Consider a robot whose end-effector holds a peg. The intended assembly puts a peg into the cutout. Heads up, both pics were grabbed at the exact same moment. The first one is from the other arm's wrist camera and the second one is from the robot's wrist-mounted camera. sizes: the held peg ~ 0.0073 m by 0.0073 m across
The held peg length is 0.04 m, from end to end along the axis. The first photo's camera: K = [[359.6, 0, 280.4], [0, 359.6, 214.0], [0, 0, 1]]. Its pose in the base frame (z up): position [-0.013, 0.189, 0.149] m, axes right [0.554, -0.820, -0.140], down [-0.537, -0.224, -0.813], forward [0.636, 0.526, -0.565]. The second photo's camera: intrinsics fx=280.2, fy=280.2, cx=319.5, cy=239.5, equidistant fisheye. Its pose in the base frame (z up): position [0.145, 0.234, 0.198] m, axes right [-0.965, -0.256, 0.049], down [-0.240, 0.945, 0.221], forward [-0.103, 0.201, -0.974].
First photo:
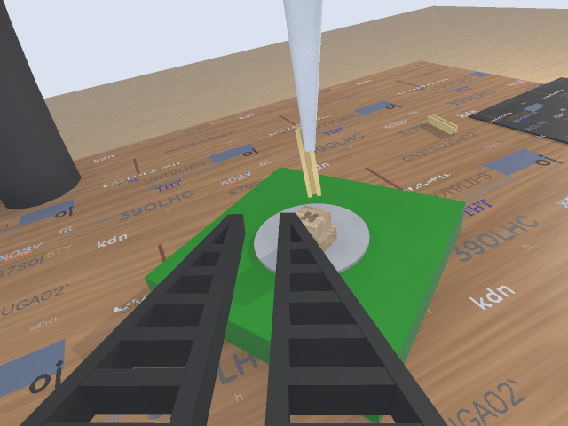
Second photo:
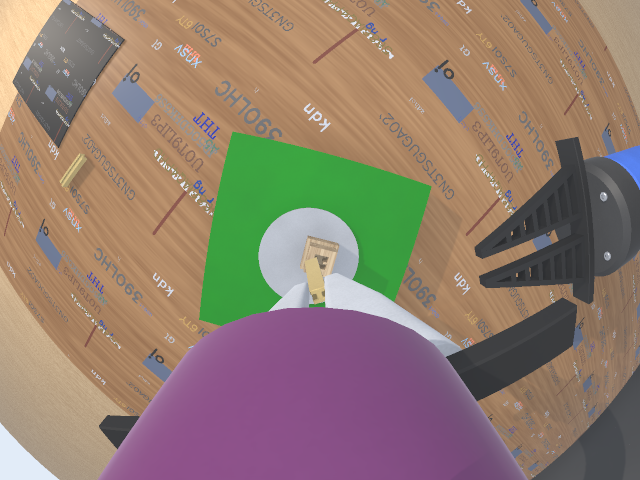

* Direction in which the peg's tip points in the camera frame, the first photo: [0.20, 0.78, 0.59]
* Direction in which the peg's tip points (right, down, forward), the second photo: [-0.11, -0.27, 0.96]
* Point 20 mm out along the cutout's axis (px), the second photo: (322, 273)
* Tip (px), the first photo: (314, 193)
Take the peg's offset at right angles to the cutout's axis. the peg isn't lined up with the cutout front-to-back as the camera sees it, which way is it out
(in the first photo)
back, away from the camera
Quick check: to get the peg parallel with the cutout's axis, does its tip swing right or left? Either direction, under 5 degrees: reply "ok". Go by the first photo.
ok
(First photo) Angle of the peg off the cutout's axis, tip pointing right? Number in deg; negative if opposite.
4
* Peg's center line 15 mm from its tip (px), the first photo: (310, 170)
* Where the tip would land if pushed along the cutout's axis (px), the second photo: (311, 258)
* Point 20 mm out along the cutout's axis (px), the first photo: (305, 185)
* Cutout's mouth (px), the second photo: (320, 262)
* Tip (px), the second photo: (312, 264)
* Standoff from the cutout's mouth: 12.1 mm
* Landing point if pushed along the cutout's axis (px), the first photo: (316, 211)
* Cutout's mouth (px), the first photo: (309, 216)
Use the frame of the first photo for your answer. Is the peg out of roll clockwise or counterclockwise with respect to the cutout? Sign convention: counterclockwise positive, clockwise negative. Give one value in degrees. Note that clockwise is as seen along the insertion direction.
33
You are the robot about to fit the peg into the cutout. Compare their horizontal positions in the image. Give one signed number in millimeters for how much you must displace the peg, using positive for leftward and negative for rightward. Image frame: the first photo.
+4.2 mm
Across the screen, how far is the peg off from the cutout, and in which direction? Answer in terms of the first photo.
4.2 mm to the right
